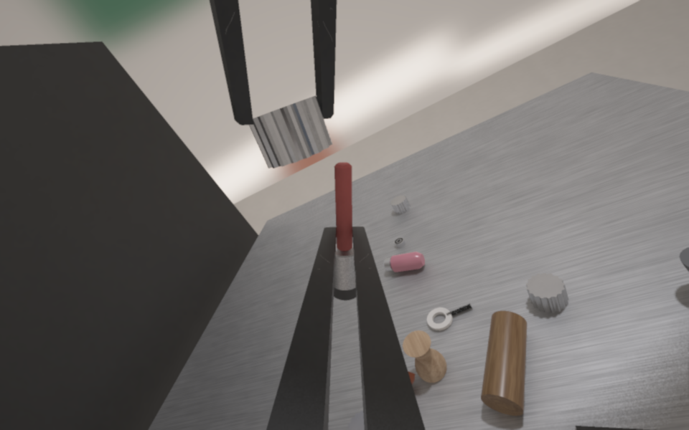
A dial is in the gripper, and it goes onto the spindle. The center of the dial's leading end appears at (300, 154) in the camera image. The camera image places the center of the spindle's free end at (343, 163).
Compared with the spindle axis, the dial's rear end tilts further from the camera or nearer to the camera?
further

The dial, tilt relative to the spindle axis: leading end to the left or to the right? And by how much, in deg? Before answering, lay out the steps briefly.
Leading end at (300, 154)
20 mm back along its center line: (282, 109)
If it were straight, that would be at (296, 107)
The difference has a component of 14.8 px to the left
At about 2.41 px/mm, that's 14.8 / 2.41 = 6.1 mm
Its rear end leans asin(6.1 / 20) = 18° that way, so its leading end points to the right
Answer: 18° right

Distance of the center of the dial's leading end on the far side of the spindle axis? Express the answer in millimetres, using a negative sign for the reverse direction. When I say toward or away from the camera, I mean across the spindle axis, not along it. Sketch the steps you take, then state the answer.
Leading end at (300, 154), spindle at (343, 163)
Gap along the axis ≈ 5.3 mm
Pushed straight on, it lands at (301, 166)
Its miss has a component of 1.5 px nearer to the camera
Scale that way ≈ 0.51 px/mm
Offset = 1.5 / 0.51 = 2.9 mm
Answer: -2.9
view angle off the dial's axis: 82°
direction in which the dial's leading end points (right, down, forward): [0.32, 0.87, 0.36]
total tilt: 18°
